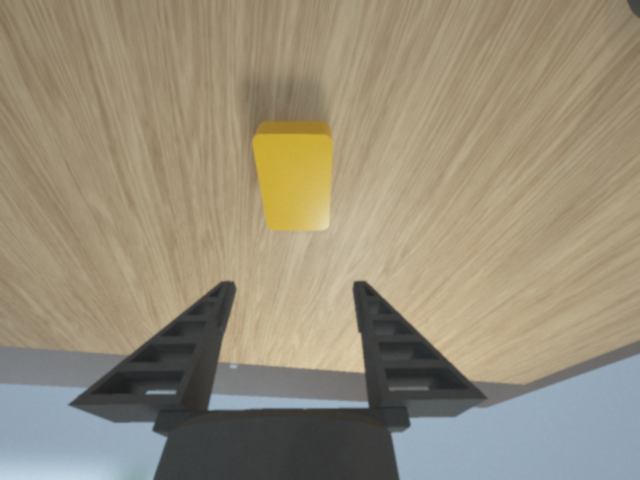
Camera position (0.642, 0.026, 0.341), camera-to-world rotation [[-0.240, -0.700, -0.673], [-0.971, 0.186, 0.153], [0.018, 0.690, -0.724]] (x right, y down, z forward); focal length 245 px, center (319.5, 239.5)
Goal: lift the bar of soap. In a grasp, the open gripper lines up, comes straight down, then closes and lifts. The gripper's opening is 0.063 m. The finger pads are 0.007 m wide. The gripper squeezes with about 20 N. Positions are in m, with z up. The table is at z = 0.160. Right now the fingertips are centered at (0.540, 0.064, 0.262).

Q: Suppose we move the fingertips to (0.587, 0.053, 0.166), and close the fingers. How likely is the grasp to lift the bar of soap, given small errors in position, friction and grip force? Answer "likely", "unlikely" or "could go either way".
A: likely

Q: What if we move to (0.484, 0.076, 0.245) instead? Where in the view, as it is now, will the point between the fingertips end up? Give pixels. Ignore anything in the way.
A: (303, 311)

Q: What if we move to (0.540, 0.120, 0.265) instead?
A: (199, 305)

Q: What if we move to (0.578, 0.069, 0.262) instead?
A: (256, 236)

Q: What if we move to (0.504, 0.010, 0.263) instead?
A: (399, 306)

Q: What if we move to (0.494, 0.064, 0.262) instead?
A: (315, 324)

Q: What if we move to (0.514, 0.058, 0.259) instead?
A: (317, 303)

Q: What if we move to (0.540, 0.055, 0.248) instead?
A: (311, 262)

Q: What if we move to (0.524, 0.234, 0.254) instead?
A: (74, 326)
